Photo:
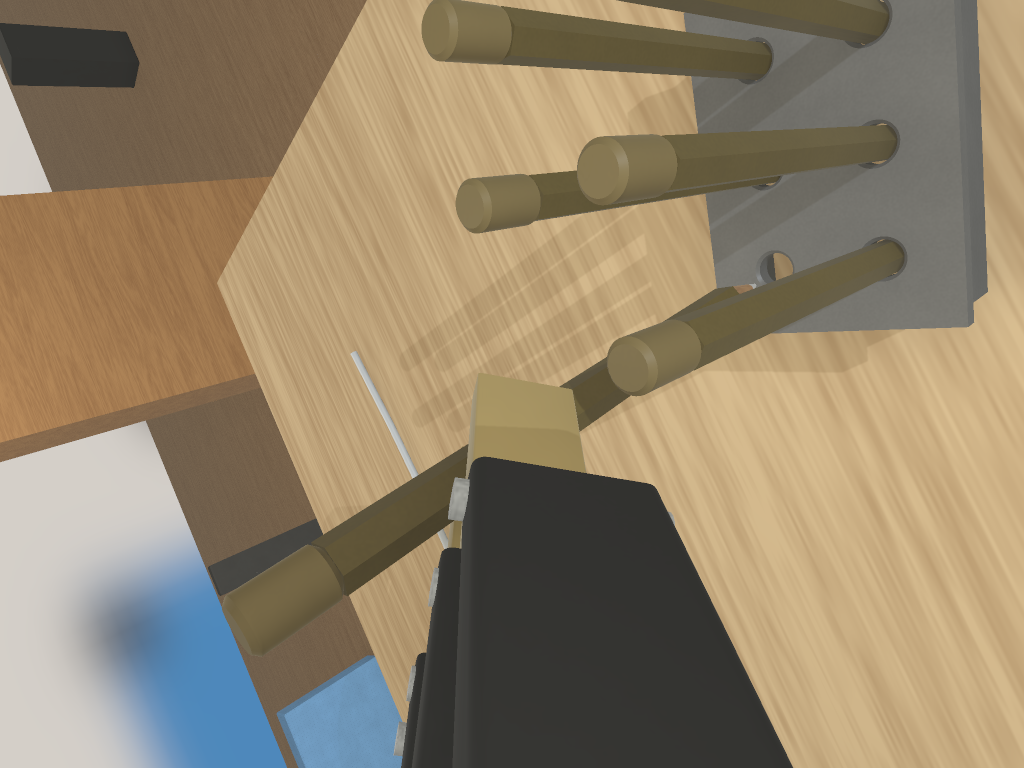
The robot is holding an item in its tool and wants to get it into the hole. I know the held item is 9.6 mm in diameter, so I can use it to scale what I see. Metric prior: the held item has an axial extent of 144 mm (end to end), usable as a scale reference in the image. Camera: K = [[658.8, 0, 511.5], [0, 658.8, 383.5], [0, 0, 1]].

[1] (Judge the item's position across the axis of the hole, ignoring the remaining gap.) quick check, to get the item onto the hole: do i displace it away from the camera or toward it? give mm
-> away from the camera, 7 mm
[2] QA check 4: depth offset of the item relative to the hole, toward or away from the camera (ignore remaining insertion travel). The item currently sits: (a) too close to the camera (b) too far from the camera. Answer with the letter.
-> a
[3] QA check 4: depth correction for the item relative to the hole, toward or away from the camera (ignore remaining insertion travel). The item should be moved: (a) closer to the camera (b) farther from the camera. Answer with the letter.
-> b
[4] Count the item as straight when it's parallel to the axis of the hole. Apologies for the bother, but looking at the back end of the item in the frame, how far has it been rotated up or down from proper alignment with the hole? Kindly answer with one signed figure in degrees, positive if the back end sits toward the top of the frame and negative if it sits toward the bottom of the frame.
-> -7.8°
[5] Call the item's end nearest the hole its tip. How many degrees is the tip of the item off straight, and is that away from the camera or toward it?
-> 4.0°, toward the camera
